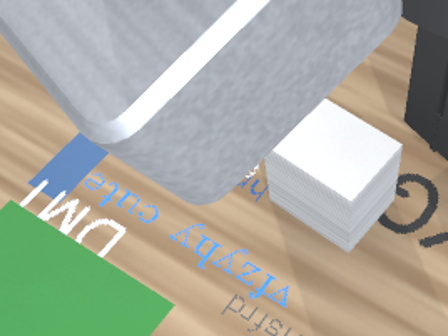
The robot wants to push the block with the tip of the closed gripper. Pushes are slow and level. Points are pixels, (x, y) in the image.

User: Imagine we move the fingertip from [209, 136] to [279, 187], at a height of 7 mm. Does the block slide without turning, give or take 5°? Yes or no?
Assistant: No

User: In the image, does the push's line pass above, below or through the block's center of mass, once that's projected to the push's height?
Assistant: Below it

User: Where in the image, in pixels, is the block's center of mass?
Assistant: [332, 173]

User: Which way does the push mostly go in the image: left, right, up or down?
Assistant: right
